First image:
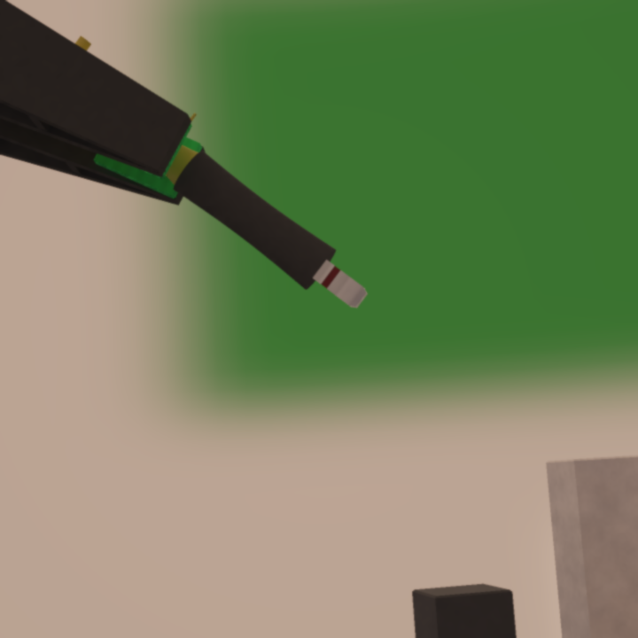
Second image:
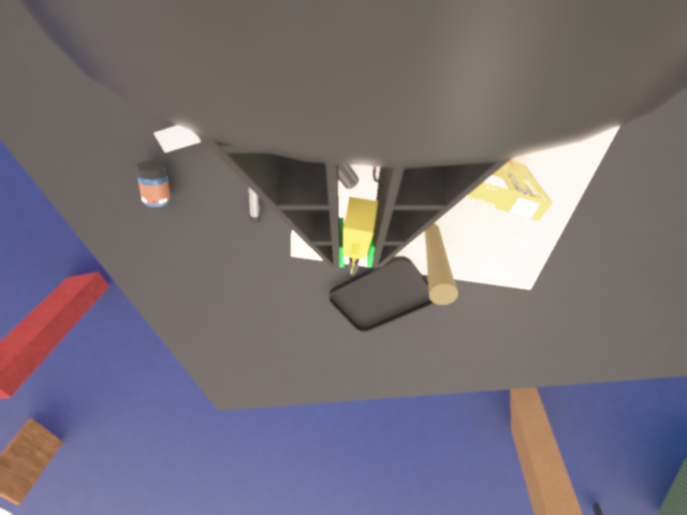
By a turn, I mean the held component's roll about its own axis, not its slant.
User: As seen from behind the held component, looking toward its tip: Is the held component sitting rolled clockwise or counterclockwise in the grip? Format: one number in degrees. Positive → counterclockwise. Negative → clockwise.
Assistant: -9

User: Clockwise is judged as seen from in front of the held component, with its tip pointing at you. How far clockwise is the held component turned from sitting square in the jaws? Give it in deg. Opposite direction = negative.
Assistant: -9
